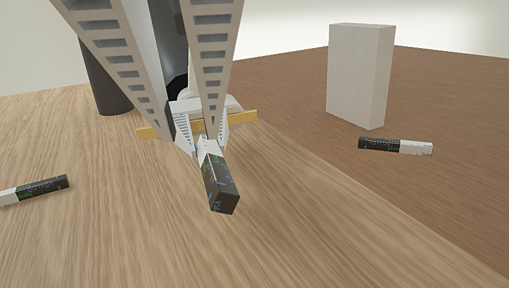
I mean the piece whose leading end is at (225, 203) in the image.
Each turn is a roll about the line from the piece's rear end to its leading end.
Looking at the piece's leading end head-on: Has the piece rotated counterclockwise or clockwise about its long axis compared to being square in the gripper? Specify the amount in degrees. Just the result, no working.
clockwise, 28 deg

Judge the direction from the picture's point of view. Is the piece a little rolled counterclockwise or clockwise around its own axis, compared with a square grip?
clockwise

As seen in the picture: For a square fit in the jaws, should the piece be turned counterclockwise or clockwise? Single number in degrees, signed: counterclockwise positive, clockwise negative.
28

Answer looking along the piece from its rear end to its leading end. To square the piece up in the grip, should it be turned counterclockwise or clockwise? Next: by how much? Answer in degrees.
clockwise, 28 deg
